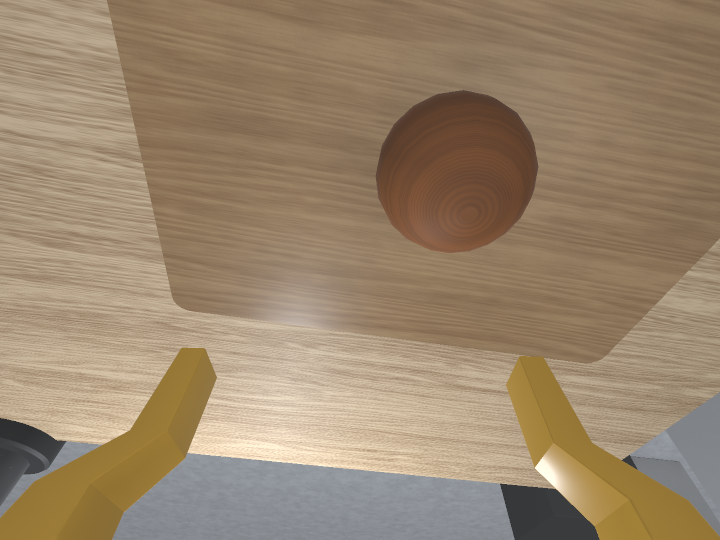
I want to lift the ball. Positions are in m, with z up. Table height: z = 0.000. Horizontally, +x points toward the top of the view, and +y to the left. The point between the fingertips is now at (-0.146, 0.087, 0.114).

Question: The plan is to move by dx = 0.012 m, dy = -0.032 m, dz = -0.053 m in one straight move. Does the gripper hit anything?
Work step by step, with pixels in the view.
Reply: Path of the gripper's tip: (361, 367) to (444, 238)
Height above the table: 0.114 m to 0.062 m
Nothing is in the way.
Answer: No.
